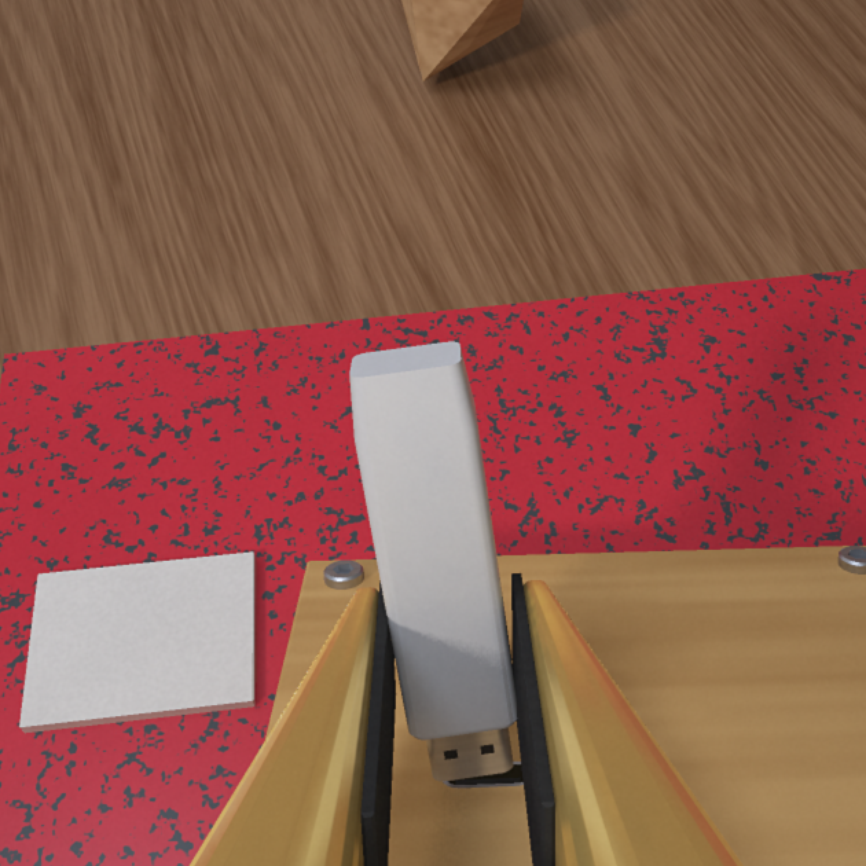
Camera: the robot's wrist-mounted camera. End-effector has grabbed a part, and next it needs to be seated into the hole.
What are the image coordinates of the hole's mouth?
(487,774)

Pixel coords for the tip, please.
(473,771)

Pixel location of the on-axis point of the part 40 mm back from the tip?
(413,406)

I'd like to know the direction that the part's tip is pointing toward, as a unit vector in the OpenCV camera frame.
[0.11, 0.92, 0.37]

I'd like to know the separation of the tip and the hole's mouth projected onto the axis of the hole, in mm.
1.4 mm

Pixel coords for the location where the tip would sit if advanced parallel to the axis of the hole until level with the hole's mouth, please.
(473,782)

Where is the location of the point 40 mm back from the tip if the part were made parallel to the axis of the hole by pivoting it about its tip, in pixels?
(463,406)

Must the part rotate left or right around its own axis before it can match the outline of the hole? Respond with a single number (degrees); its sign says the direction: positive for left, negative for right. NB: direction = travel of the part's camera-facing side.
2

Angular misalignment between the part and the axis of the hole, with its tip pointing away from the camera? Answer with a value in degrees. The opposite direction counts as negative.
-1

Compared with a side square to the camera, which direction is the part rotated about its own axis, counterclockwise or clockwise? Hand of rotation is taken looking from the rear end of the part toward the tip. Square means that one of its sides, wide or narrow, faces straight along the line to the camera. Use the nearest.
clockwise

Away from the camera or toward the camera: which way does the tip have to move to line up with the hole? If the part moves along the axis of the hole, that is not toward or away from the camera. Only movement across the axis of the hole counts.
away

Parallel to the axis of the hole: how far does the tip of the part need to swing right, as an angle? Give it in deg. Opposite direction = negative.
-6

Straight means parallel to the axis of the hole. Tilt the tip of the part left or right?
Left
